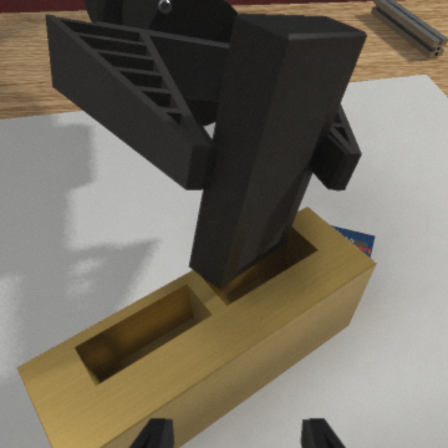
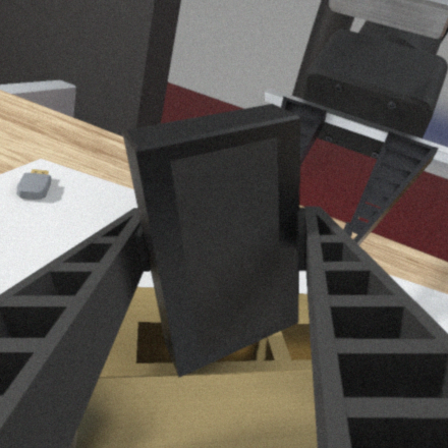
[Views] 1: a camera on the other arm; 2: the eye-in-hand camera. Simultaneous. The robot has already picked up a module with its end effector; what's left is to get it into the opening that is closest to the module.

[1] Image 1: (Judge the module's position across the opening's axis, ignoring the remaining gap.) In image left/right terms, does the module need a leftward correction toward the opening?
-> No

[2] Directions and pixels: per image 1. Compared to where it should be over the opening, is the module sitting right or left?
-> left

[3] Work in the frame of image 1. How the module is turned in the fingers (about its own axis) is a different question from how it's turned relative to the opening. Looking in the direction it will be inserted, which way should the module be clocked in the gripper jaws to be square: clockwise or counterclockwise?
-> Clockwise

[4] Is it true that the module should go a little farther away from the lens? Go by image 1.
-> Yes

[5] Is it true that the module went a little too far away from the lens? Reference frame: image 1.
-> No

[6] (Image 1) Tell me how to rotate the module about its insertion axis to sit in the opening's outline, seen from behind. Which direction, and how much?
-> Clockwise, 15 degrees

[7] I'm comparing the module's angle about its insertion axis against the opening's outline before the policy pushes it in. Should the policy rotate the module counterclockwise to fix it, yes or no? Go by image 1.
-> No.

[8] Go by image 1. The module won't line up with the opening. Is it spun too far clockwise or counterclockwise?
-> It's spun 15° too far counterclockwise.

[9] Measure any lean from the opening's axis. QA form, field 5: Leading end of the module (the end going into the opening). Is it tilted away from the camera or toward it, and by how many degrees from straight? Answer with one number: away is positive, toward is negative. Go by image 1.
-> -11°

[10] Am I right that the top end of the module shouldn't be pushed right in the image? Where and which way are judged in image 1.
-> Yes

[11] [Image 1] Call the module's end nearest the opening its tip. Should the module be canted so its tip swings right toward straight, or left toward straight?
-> Right

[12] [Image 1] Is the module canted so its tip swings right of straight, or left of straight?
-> Left
